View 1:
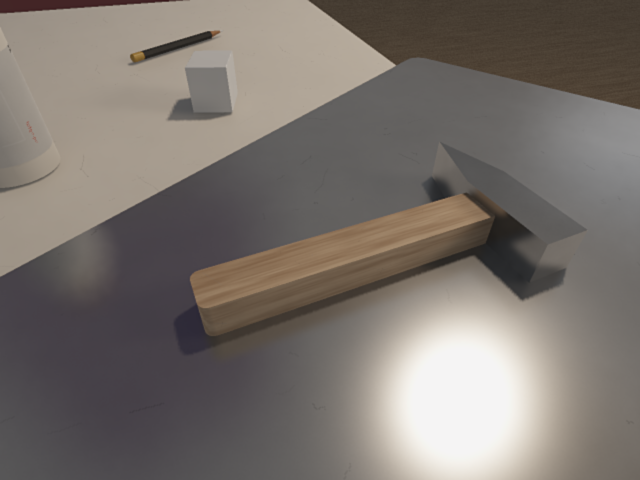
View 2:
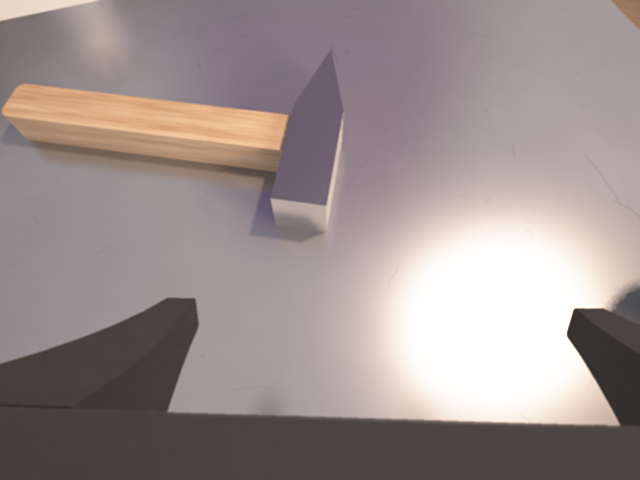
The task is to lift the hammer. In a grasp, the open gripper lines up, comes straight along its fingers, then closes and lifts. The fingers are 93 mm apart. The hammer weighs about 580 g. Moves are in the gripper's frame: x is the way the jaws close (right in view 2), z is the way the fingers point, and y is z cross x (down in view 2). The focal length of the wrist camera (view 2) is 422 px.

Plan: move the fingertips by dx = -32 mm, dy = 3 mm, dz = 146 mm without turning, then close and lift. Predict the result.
It's held firmly, and lifts cleanly.

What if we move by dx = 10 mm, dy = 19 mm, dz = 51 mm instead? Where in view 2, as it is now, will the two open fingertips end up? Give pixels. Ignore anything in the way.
(269, 280) and (514, 285)

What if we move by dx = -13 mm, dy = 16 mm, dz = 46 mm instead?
(205, 278) and (458, 284)
